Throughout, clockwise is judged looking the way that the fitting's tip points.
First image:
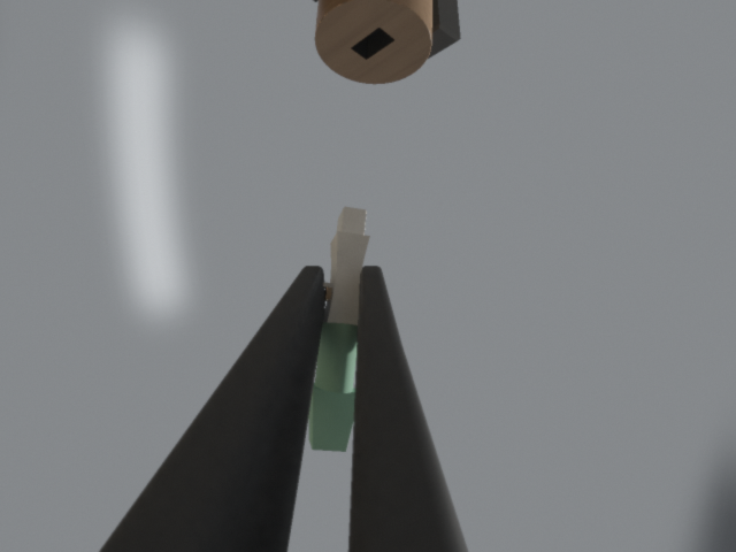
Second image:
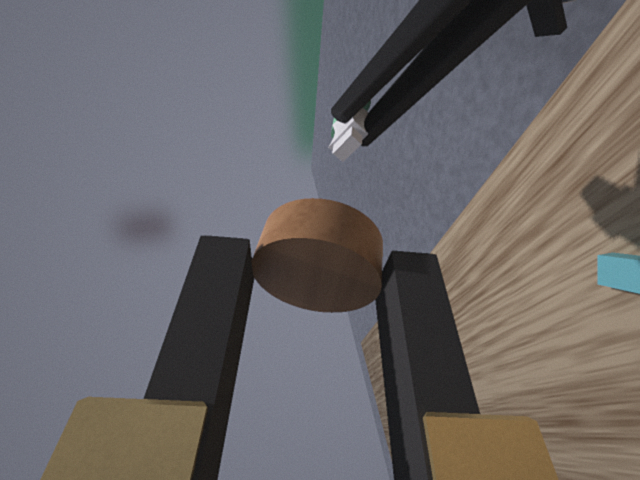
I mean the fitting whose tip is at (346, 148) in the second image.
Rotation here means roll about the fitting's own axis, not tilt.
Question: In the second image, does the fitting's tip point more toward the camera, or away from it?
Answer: Toward

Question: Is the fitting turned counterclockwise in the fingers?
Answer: No

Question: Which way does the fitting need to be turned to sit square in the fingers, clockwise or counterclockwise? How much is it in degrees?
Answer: Counterclockwise, 11°
